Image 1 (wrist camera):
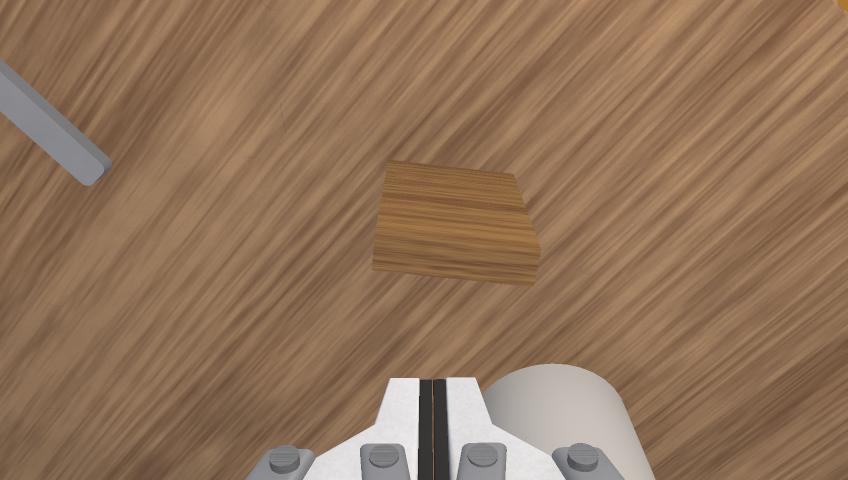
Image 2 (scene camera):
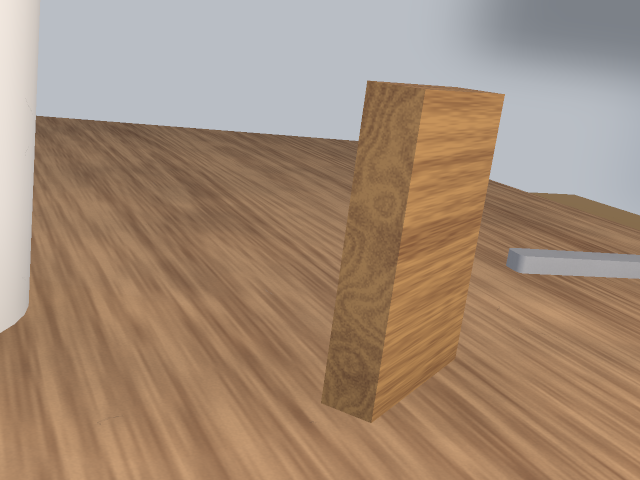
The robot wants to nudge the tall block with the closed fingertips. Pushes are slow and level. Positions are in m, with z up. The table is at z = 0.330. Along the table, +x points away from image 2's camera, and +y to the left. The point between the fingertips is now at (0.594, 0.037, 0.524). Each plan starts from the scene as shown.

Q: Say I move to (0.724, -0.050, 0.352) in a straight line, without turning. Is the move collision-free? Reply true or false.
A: true

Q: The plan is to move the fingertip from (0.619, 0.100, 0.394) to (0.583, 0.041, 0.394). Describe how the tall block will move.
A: It starts to tip over.
